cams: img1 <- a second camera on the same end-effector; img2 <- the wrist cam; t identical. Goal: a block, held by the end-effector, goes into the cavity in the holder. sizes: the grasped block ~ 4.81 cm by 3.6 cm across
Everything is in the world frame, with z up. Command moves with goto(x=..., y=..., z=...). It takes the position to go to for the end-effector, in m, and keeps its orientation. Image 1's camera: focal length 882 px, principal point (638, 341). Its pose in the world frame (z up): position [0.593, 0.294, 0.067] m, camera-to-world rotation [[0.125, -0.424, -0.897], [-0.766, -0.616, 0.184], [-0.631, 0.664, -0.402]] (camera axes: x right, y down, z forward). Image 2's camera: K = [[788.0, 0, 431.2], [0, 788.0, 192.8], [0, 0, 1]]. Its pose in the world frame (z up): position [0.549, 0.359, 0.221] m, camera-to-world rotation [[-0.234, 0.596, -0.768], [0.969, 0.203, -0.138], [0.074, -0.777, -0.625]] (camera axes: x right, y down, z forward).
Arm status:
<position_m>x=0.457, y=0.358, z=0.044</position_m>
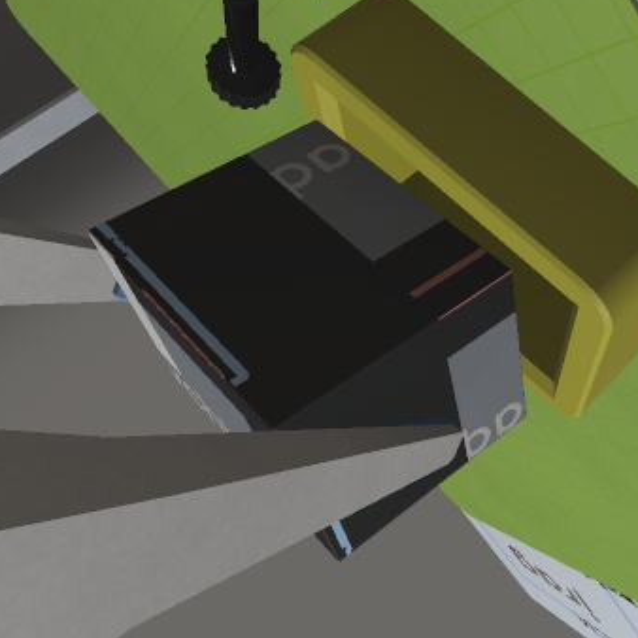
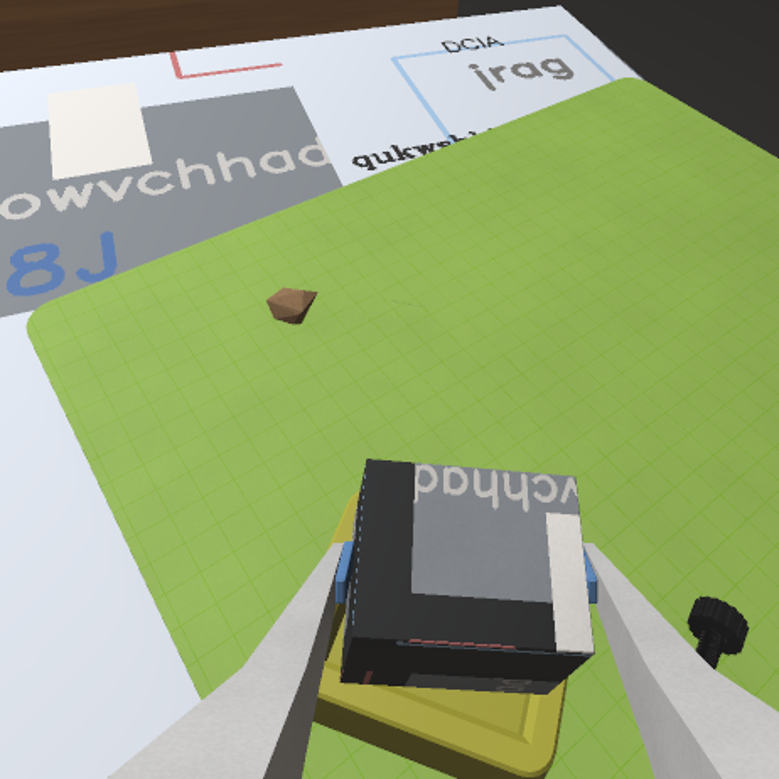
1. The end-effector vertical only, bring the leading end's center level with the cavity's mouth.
goto(x=0.457, y=0.358, z=0.040)
